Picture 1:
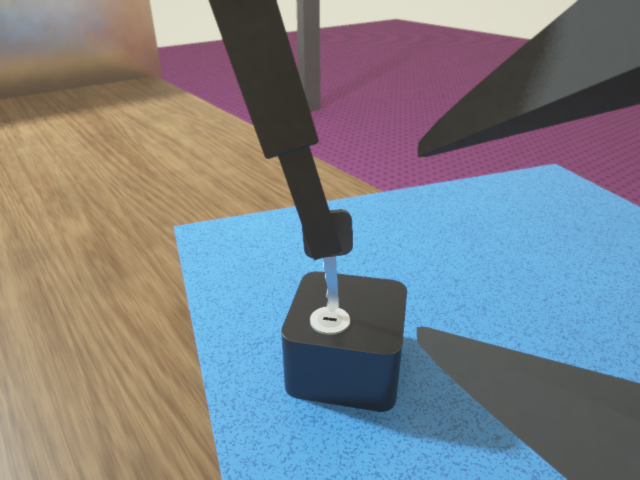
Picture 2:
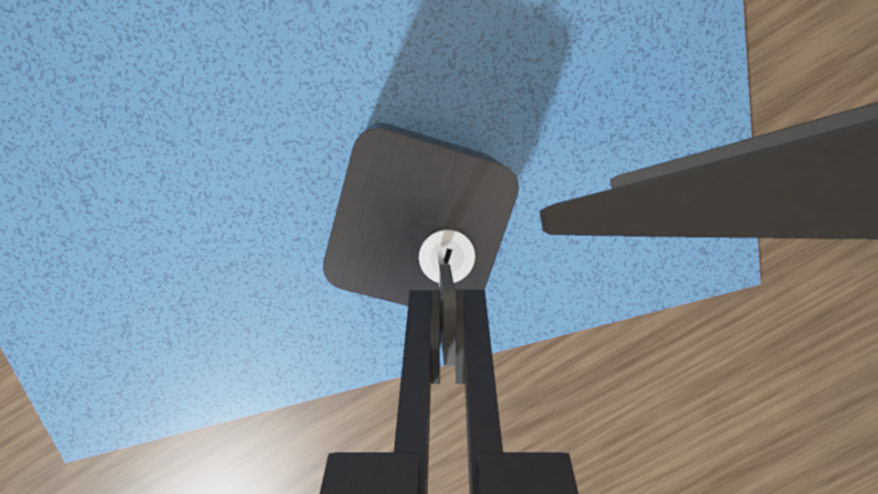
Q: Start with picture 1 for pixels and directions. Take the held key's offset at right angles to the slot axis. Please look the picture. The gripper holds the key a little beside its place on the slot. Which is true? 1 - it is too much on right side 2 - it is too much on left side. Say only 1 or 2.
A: 1

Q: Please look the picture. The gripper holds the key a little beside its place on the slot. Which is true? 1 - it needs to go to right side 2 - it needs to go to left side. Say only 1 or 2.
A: 2

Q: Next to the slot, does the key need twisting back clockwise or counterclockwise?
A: clockwise

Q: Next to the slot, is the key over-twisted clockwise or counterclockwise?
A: counterclockwise

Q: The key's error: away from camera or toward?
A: Away from the camera.

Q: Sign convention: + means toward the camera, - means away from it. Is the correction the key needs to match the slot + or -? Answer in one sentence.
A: The correction is +.

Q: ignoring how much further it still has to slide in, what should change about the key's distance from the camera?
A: make it closer

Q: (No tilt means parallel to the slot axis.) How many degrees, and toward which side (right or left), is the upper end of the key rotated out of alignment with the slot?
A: 3° to the left

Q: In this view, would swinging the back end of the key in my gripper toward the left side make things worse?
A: Yes

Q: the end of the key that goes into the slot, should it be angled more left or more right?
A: left
